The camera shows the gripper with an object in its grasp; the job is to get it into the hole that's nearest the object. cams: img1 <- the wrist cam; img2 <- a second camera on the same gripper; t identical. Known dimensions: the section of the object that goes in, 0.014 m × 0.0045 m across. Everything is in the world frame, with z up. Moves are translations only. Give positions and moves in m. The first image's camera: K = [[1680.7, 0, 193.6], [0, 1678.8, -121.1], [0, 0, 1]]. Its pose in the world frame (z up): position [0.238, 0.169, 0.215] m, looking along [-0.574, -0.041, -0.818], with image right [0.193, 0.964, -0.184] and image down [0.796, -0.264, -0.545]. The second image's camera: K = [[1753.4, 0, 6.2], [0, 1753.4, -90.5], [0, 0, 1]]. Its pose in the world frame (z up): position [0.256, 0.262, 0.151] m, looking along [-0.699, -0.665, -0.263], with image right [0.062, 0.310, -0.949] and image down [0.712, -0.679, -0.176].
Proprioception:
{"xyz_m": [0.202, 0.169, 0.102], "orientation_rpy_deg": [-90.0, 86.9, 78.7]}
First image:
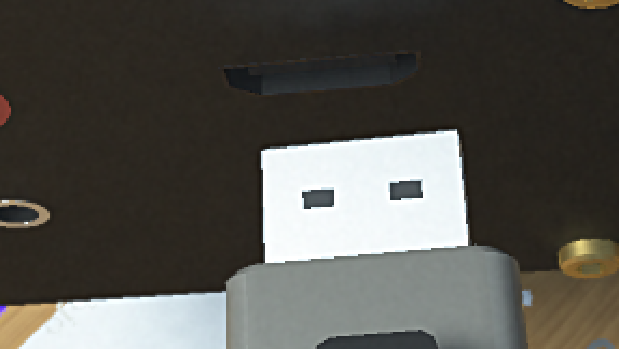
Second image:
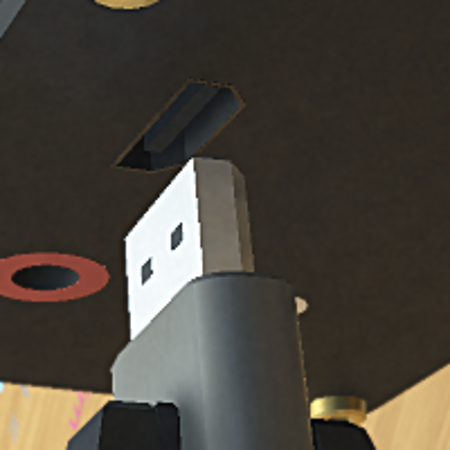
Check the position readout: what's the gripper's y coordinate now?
0.169 m

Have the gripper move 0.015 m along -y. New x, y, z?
[0.202, 0.154, 0.102]

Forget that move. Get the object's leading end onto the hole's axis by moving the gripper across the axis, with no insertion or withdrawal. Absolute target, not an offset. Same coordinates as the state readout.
[0.201, 0.166, 0.101]
